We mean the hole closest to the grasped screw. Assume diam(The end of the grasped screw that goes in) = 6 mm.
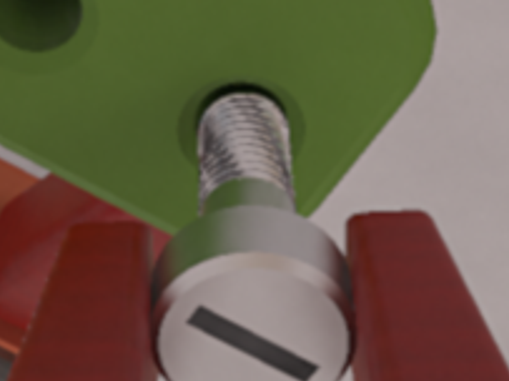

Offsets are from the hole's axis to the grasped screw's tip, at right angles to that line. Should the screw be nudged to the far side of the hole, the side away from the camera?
Yes

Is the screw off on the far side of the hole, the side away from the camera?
No

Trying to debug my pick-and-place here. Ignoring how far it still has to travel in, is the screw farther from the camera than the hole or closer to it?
Closer
